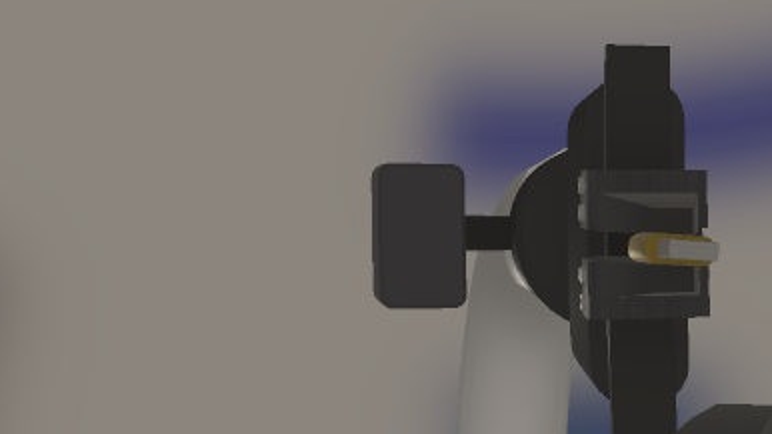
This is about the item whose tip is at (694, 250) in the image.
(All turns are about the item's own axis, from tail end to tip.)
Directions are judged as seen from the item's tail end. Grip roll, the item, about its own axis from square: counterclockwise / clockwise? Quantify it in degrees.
counterclockwise, 4.8 deg
